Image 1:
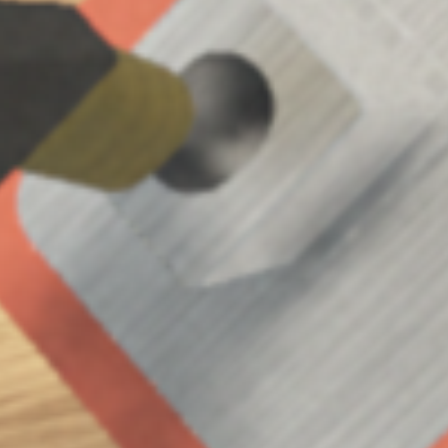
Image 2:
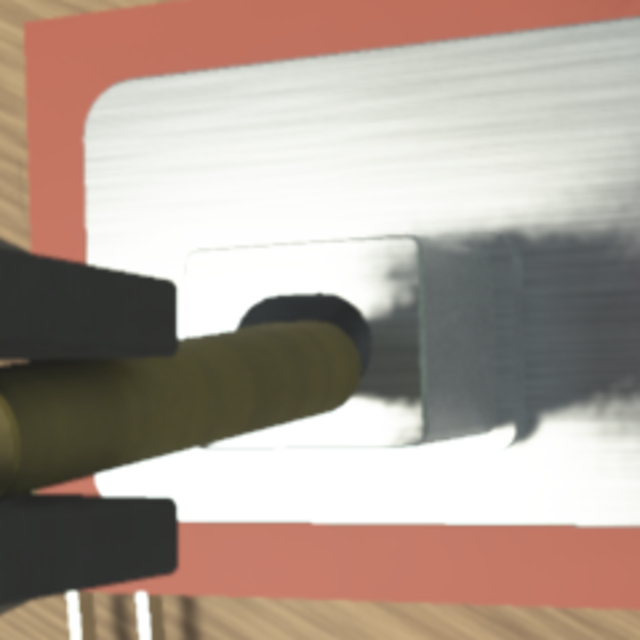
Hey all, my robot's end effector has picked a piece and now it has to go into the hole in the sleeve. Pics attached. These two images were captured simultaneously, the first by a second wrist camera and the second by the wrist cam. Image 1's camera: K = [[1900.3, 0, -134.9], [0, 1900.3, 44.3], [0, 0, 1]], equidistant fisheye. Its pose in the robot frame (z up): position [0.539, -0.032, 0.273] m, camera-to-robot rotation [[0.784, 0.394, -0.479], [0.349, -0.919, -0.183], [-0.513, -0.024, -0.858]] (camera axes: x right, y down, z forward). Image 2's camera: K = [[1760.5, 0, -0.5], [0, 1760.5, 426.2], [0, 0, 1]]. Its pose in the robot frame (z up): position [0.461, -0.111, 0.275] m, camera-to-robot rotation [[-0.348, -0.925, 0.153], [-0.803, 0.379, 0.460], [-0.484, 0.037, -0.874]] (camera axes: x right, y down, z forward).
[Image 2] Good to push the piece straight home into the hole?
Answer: No. Swing the piece's tail end 4.7° up in the image and 6.3° closer to the camera, pivoting on its leading end. Shift the piece 2 mm up in the image and 3 mm farther from the camera. Then slide it straight in.

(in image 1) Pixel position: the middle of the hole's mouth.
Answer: [206, 123]

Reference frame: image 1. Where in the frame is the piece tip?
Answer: [133, 128]

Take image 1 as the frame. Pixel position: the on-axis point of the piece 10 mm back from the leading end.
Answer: [89, 114]

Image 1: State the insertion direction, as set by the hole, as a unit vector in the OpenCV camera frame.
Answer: [0.51, 0.02, 0.86]

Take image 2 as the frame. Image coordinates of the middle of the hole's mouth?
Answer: [300, 345]

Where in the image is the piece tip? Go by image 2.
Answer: [298, 368]

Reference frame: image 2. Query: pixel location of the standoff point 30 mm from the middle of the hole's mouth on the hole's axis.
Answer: [178, 344]

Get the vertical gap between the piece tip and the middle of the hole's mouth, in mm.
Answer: 9 mm

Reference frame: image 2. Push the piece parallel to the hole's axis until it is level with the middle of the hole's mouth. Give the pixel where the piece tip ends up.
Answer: [329, 367]

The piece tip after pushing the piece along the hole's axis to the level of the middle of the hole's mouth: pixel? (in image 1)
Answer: [170, 127]

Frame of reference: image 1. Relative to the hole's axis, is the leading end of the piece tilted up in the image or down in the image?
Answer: Down

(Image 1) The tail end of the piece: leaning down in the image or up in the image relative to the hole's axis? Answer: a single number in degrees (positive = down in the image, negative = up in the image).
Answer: -7.6
